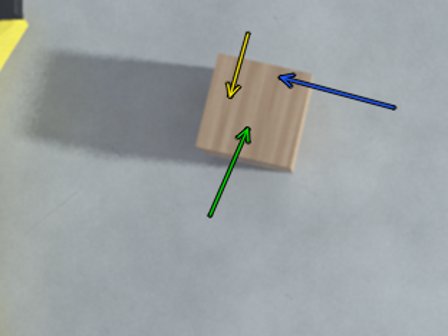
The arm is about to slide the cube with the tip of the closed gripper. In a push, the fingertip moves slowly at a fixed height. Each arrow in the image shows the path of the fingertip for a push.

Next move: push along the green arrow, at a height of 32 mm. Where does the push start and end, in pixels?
From (209, 215) to (247, 129)

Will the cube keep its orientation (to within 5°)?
Yes.
